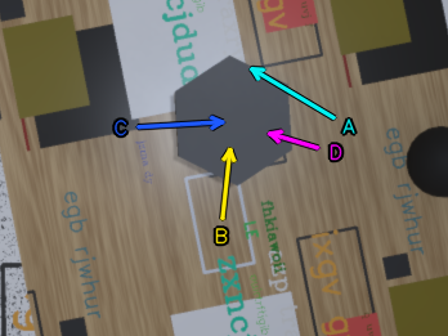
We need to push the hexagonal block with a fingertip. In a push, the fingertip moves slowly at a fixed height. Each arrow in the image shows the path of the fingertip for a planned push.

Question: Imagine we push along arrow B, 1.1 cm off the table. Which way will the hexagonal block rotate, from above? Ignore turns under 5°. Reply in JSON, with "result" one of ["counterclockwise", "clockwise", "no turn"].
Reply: {"result": "no turn"}
